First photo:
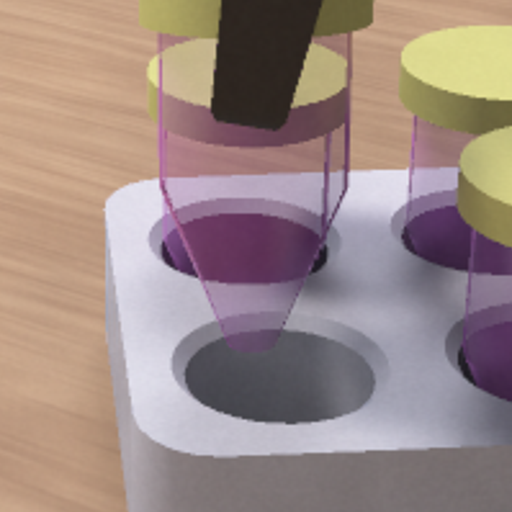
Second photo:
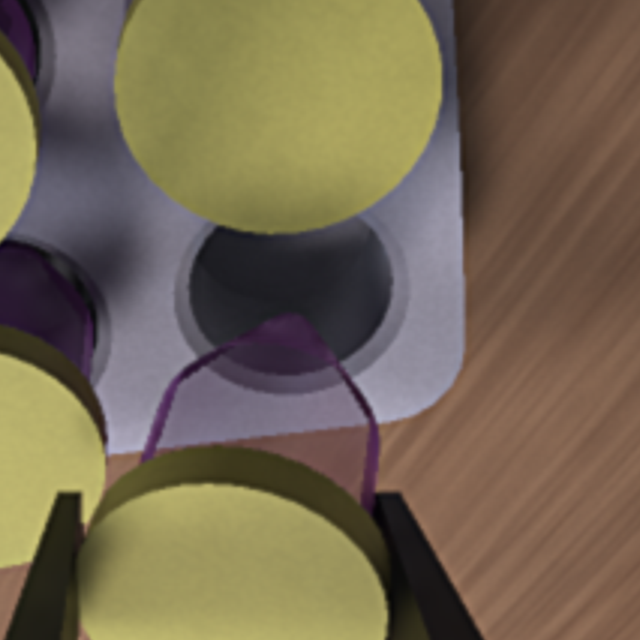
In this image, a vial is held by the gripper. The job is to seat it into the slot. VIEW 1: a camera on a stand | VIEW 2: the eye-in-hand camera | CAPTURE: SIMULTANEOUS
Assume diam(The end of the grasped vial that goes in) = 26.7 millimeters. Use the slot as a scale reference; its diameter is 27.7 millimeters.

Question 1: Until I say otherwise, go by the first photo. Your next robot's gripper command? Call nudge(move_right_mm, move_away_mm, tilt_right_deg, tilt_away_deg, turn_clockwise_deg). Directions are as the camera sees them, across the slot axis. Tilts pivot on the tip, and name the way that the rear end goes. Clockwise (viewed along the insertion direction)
nudge(4.2, -0.3, 1, -11, 0)
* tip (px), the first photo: (251, 344)
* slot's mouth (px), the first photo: (279, 364)
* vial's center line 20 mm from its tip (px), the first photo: (252, 211)
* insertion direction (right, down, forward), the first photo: [0.02, 0.88, 0.47]
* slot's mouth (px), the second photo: (292, 296)
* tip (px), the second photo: (290, 334)
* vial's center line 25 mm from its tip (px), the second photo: (265, 444)
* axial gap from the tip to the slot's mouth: 3 mm
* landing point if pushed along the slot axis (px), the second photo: (288, 323)
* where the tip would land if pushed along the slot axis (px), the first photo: (250, 362)
